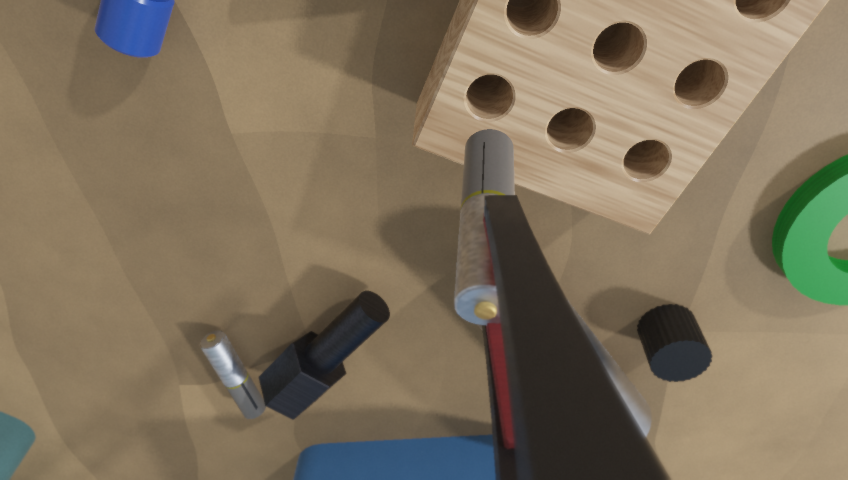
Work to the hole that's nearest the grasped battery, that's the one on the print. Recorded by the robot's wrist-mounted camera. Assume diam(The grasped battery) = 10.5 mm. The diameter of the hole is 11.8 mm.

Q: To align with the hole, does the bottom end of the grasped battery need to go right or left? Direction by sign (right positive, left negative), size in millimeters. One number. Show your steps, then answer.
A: Tip at (489, 148), hole at (489, 98)
Gap along the axis ≈ 26.8 mm
Pushed straight in, it lands at (483, 99)
Its miss has a component of 5.9 px left
Scale that way ≈ 4.0 px/mm
Offset = 5.9 / 4.0 = 1.5 mm
=> 1.5
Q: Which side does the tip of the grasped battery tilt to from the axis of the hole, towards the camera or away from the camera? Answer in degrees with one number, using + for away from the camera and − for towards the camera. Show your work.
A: If it were straight, the grasped battery would be seen about 27° from end-on
It's seen about 36° from end-on
Its rear end leans 36 - 27 = 9° away from the camera, so its tip points towards the camera
=> -9
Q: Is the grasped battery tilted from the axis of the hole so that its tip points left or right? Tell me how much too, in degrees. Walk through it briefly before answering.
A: Tip at (489, 148)
30 mm back along its center line: (486, 247)
If it were straight, that would be at (497, 226)
The difference has a component of 13.5 px left
At about 5.62 px/mm, that's 13.5 / 5.62 = 2.4 mm
Its rear end leans asin(2.4 / 30) = 5° that way, so its tip points right
=> right, 5°
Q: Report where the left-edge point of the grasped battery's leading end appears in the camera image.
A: (466, 150)
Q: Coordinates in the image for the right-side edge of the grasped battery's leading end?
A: (512, 146)
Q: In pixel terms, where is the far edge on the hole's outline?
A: (492, 119)
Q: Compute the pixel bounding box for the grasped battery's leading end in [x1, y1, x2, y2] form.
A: [465, 128, 512, 166]
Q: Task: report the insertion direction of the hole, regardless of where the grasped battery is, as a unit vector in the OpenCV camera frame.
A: [0.04, -0.58, 0.81]
